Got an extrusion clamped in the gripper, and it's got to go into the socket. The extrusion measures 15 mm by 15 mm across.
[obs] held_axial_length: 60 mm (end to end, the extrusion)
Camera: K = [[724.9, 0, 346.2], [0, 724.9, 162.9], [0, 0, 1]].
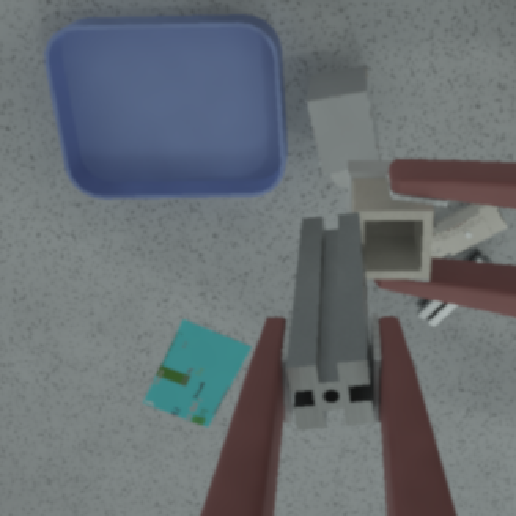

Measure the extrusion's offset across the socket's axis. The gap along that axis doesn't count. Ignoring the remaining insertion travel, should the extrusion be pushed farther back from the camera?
Yes.
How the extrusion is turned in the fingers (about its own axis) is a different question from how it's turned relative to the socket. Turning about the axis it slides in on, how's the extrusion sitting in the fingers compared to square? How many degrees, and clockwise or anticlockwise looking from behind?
7 degrees anticlockwise
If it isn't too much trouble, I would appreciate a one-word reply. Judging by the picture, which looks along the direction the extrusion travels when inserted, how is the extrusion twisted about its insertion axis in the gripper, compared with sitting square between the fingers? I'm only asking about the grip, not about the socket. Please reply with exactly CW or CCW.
CCW
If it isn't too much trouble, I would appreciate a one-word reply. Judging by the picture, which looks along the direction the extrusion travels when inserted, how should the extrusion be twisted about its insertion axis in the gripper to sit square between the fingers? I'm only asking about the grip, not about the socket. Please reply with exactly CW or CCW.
CW
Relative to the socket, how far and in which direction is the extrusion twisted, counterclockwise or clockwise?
It's twisted 7° counterclockwise.
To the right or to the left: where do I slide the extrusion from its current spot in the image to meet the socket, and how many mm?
To the right, 15.6 mm
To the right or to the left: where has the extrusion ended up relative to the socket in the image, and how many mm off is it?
To the left, 15.6 mm
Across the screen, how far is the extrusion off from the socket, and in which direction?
15.6 mm to the left
